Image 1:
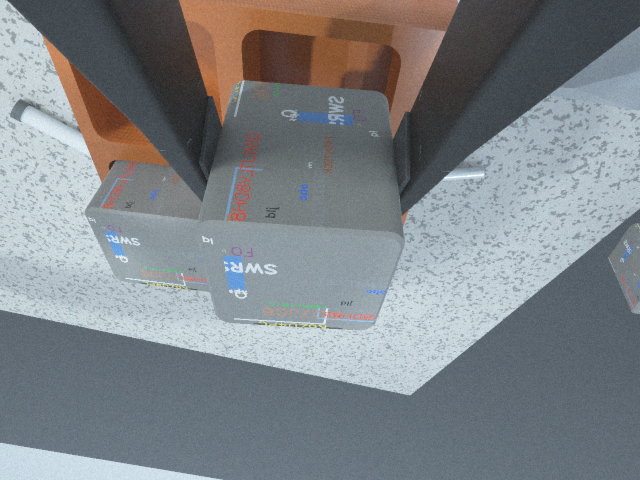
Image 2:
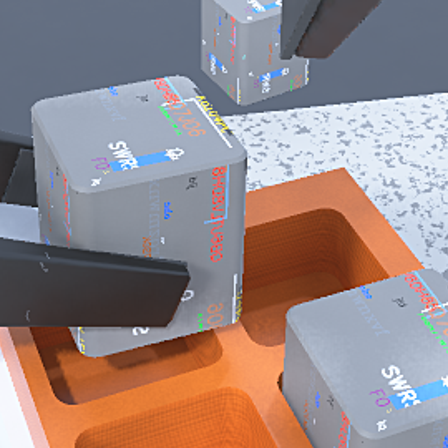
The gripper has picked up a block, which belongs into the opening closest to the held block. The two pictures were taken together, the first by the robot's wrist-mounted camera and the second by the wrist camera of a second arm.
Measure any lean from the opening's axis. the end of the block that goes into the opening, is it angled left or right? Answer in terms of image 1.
left
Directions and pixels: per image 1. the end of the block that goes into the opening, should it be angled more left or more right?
right
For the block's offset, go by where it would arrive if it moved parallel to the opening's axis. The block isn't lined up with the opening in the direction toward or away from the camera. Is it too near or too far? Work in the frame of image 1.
Too far
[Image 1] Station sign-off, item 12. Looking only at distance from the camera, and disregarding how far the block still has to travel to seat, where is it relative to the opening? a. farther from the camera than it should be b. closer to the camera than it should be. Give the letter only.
a
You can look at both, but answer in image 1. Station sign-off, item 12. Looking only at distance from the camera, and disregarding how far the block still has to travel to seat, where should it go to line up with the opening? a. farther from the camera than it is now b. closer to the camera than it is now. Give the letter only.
b
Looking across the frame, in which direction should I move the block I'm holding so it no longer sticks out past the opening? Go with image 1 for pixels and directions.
To the right.
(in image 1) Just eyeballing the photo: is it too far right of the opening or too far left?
It's too far left.
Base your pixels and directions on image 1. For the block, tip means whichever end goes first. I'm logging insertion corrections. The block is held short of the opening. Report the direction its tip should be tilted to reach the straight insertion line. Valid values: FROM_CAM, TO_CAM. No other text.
FROM_CAM
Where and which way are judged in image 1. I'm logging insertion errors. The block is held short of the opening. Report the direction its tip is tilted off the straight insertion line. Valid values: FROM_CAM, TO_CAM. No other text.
TO_CAM
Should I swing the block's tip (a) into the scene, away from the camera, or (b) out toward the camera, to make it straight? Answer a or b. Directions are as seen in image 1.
a
